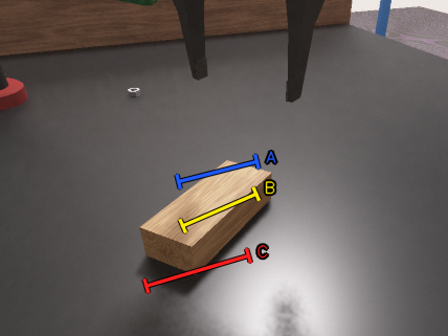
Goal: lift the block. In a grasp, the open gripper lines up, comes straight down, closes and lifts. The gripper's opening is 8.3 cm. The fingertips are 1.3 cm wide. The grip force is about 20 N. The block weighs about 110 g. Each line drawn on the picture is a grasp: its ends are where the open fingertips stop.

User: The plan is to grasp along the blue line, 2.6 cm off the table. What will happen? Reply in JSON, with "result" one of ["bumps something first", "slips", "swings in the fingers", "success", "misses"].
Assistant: {"result": "slips"}
